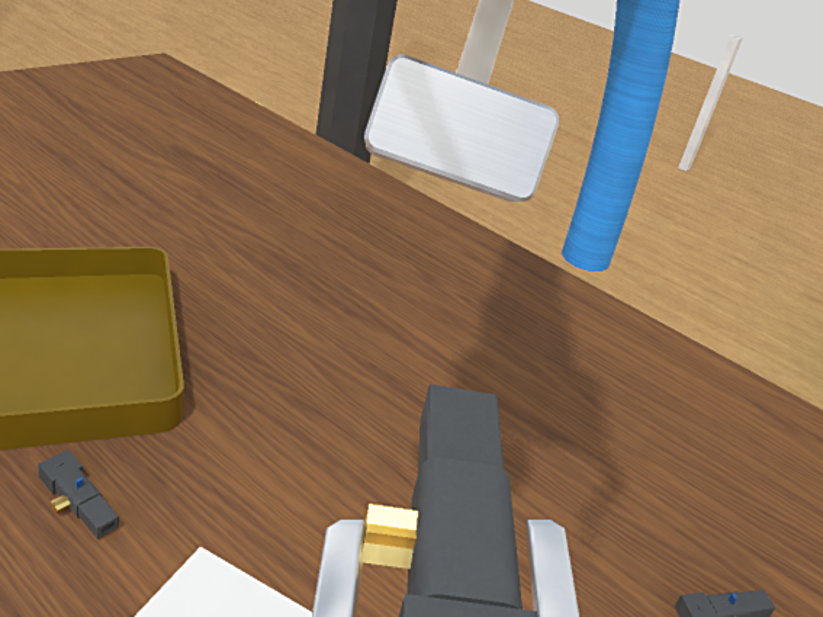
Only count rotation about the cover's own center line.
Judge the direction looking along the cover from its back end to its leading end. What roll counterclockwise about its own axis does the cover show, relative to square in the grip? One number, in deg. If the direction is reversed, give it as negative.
-12

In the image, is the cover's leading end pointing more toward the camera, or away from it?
away

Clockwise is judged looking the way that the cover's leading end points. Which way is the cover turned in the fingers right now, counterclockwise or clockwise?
clockwise

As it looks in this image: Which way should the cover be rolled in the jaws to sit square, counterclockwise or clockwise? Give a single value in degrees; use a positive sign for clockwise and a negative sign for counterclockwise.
-12

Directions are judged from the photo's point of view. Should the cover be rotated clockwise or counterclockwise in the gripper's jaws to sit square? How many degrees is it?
12 deg counterclockwise
